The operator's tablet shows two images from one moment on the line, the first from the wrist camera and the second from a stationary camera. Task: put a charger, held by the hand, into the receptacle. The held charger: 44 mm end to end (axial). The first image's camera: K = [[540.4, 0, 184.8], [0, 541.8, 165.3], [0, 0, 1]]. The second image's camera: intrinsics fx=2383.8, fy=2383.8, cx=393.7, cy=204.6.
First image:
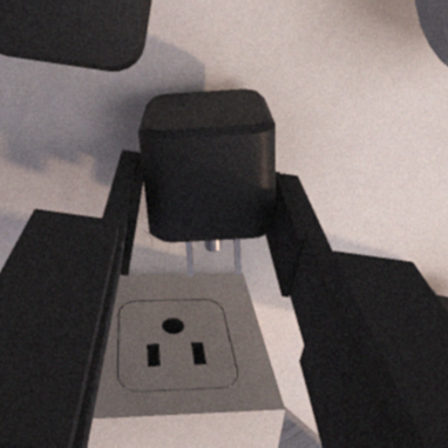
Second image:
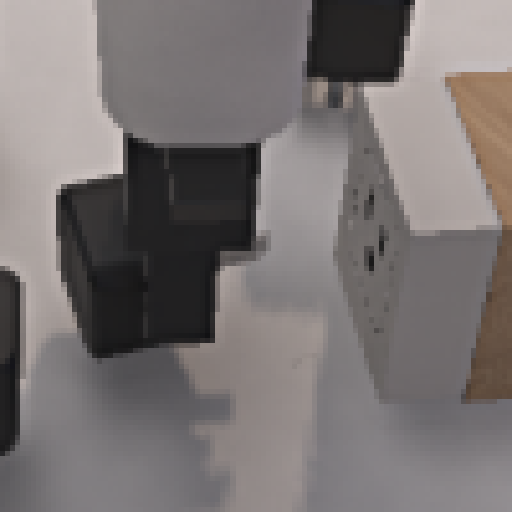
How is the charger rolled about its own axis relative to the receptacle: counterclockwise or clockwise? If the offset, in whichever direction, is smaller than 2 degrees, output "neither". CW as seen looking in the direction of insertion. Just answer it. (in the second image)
Clockwise
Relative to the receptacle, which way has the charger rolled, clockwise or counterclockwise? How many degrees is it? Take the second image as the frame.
7 degrees clockwise
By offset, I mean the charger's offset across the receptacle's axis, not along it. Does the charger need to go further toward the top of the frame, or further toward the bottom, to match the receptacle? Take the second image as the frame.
Further toward the bottom
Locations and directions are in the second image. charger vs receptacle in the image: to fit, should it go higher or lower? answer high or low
low
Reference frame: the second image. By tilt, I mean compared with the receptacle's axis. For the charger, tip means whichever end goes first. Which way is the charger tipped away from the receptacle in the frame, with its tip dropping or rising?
rising
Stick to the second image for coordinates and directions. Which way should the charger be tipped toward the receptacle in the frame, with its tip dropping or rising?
dropping
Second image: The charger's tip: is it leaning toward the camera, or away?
away
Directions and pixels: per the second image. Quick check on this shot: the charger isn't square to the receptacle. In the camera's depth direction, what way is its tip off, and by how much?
Away from the camera, 2°
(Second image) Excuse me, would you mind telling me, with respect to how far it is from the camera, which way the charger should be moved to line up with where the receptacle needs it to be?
Nearer the camera
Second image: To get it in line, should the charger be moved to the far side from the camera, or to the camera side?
To the camera side, 11.4 mm.
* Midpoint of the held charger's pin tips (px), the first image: [213, 259]
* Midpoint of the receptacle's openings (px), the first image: [174, 340]
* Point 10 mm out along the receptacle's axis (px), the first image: [176, 313]
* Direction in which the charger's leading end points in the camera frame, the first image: [0.07, 0.92, 0.39]
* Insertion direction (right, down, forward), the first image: [-0.06, 0.89, 0.45]
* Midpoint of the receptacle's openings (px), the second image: [372, 240]
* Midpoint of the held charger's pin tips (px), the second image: [258, 234]
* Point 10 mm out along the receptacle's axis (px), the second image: [330, 243]
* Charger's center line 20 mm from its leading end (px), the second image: [176, 252]
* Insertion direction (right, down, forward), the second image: [0.96, -0.07, 0.26]
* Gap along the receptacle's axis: 24.2 mm
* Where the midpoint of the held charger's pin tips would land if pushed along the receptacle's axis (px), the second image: [359, 227]
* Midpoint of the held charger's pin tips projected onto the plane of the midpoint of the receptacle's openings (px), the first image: [207, 325]
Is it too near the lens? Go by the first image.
No
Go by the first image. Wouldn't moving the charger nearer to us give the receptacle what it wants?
Yes
